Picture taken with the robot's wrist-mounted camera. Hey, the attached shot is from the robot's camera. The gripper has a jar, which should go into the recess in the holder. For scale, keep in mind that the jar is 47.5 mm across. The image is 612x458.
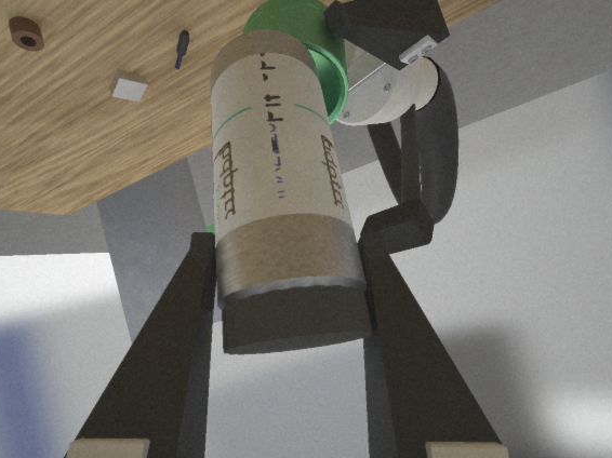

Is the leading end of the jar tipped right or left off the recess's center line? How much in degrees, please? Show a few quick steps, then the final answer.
Leading end at (264, 83)
50 mm back along its center line: (276, 174)
If it were straight, that would be at (259, 175)
The difference has a component of 16.3 px right
At about 2.6 px/mm, that's 16.3 / 2.6 = 6.3 mm
Its rear end leans asin(6.3 / 50) = 7° that way, so its leading end points left
So: Left, 7 deg
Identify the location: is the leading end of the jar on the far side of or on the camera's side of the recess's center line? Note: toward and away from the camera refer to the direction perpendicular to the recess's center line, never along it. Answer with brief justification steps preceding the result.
Leading end at (264, 83), recess at (292, 98)
Gap along the axis ≈ 9.2 mm
Pushed straight in, it lands at (264, 68)
Its miss has a component of 28.2 px towards the camera
Scale that way ≈ 1.86 px/mm
Offset = 28.2 / 1.86 = 15.2 mm
So: Camera's side
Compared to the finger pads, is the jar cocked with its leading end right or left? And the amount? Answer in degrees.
Left, 7 deg
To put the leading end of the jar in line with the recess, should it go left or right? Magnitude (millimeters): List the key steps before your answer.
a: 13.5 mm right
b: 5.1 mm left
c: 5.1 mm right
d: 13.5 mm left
Leading end at (264, 83), recess at (292, 98)
Gap along the axis ≈ 9.2 mm
Pushed straight in, it lands at (264, 68)
Its miss has a component of 27.9 px left
Scale that way ≈ 2.07 px/mm
Offset = 27.9 / 2.07 = 13.5 mm
So: a
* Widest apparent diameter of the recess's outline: 96 px
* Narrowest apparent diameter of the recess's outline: 83 px
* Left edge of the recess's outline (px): (244, 96)
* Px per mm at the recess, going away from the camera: 1.7
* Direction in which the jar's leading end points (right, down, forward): [-0.12, -0.92, 0.37]
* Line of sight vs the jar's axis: 38 deg
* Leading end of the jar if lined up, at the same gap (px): (292, 111)
